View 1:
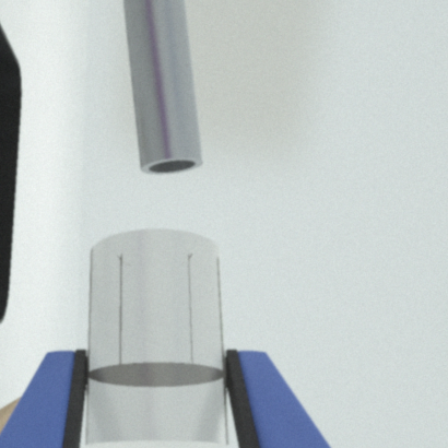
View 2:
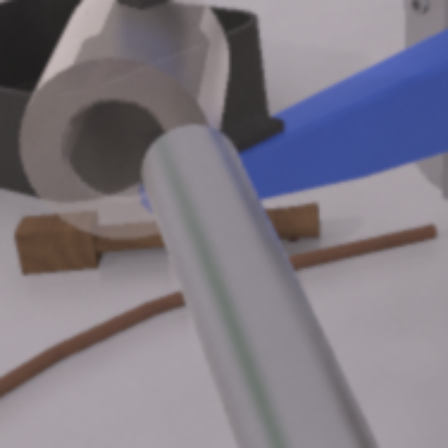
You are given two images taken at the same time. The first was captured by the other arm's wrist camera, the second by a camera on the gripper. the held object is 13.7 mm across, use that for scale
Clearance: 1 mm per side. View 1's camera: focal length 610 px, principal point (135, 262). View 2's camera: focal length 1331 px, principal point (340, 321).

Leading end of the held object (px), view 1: (171, 166)
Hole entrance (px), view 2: (117, 151)
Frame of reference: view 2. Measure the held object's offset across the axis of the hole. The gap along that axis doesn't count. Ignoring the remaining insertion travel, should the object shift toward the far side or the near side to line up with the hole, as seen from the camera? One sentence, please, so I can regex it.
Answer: It should shift toward the far side.
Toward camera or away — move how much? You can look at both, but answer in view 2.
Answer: 7.3 mm away from the camera.
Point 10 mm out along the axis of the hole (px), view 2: (109, 179)
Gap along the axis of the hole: 15.7 mm
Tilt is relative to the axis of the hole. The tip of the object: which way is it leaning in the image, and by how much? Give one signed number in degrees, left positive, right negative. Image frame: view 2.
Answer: 16.4°
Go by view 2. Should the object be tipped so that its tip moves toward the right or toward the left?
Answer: Its tip should move toward the right.
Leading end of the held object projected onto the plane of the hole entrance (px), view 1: (173, 232)
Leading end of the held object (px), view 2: (190, 169)
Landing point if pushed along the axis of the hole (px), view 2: (198, 126)
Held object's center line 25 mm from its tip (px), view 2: (230, 264)
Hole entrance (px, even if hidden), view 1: (154, 254)
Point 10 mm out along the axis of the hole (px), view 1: (154, 214)
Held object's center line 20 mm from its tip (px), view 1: (162, 77)
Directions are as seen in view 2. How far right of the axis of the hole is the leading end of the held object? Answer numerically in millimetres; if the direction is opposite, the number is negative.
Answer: 10.7
